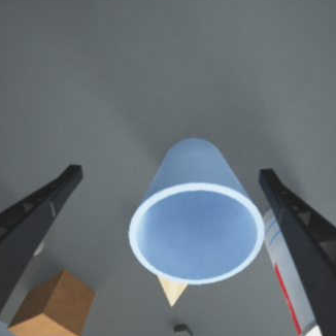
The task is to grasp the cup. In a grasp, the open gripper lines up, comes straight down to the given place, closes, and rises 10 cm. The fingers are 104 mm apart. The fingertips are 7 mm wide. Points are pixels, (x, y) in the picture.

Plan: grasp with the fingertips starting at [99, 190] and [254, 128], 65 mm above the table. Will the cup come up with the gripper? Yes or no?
No
